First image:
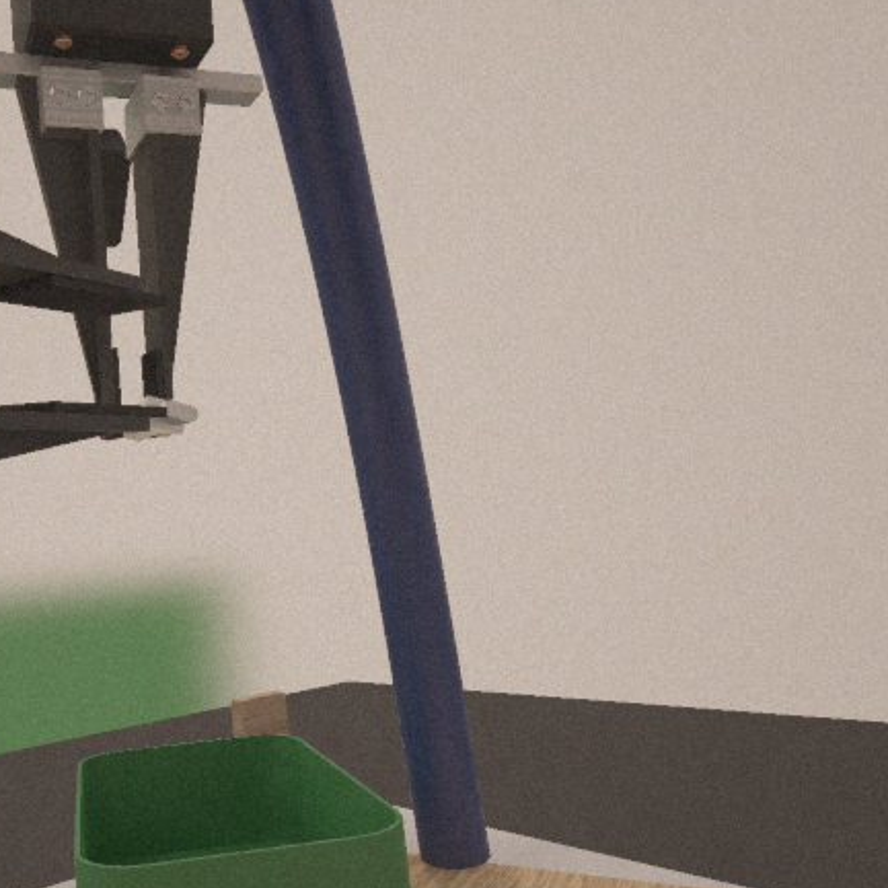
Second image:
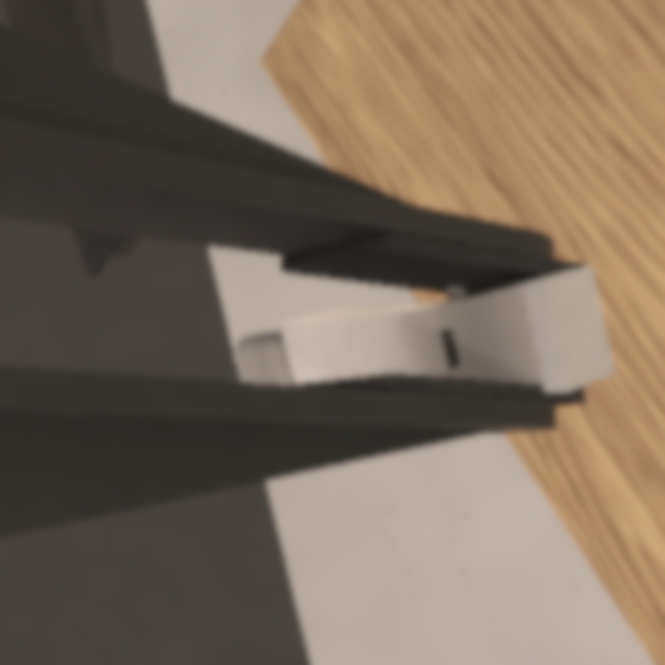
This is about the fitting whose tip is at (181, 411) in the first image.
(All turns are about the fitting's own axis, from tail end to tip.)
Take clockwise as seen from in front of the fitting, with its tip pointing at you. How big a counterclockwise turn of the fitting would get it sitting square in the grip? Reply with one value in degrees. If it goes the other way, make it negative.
17
